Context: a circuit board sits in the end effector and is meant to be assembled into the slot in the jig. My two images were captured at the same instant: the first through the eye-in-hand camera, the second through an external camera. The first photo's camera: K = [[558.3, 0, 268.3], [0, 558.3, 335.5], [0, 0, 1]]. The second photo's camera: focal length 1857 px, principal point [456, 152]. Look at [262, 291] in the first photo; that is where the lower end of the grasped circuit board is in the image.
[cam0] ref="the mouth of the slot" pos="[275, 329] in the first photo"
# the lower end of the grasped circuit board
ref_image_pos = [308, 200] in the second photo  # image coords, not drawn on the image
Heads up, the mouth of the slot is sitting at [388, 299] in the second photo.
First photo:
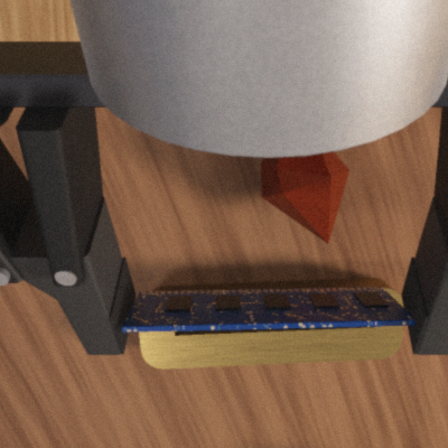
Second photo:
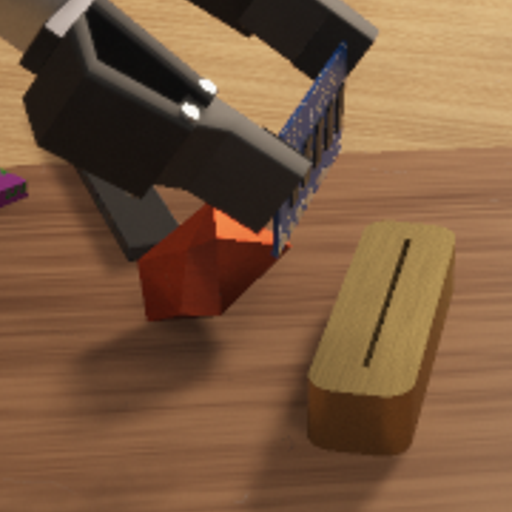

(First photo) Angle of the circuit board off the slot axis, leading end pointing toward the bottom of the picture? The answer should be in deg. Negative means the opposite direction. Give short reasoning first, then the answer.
Leading end at [262, 291]
30 mm back along its center line: [270, 320]
If it were straight, that would be at [265, 318]
The difference has a component of 2.5 px toward the bottom of the picture
At about 3.56 px/mm, that's 2.5 / 3.56 = 0.7 mm
Its back end leans asin(0.7 / 30) = 1° that way, so its leading end points toward the top of the picture
Final answer: -1

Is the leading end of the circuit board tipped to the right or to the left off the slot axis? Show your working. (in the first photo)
Leading end at [262, 291]
30 mm back along its center line: [270, 320]
If it were straight, that would be at [265, 318]
The difference has a component of 4.6 px to the right
At about 3.71 px/mm, that's 4.6 / 3.71 = 1.2 mm
Its back end leans asin(1.2 / 30) = 2° that way, so its leading end points to the left
Final answer: Left

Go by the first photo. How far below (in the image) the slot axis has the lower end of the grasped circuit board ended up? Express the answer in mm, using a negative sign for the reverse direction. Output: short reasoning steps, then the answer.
Leading end at [262, 291], slot at [275, 329]
Gap along the axis ≈ 31.9 mm
Pushed straight in, it lands at [260, 271]
Its miss has a component of 58.1 px toward the top of the picture
Scale that way ≈ 2.54 px/mm
Offset = 58.1 / 2.54 = 22.9 mm
Final answer: -22.9

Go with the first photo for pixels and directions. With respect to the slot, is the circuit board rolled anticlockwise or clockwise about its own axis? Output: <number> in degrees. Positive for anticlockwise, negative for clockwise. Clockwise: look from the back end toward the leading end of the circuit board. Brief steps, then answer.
Across its leading end, its midline runs from [145, 293] to [376, 289]
Matched to the slot, that would run from [146, 297] to [376, 285]
So it's rolled about 2° clockwise
Final answer: -2
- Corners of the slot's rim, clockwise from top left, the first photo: [177, 331], [371, 322], [371, 327], [178, 335]
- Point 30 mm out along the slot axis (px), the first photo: [279, 356]
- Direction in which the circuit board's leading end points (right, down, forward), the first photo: [-0.08, -0.33, 0.94]
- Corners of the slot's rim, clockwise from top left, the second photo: [404, 240], [410, 241], [369, 365], [362, 364]
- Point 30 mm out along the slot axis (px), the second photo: [391, 206]
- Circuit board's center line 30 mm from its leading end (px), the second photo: [313, 101]
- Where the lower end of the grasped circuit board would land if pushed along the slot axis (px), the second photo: [307, 298]
